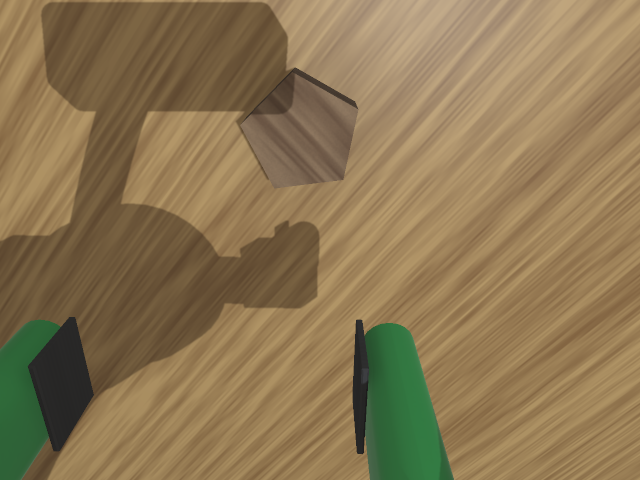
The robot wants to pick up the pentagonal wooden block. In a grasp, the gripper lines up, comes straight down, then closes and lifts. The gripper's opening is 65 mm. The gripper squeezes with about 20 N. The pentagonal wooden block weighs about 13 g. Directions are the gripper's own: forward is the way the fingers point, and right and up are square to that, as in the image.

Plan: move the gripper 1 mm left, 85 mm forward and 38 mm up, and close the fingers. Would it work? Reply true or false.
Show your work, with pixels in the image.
Open fingertips: [166, 127] and [341, 129]
Their height above the table: 11 mm
Way in: a finger hits the pentagonal wooden block at [344, 164].
Answer: false

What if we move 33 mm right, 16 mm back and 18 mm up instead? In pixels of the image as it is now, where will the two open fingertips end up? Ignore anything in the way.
[200, 337] and [529, 340]

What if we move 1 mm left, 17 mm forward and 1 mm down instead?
[110, 319] and [346, 321]

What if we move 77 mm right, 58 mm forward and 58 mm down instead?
[368, 384] and [529, 385]
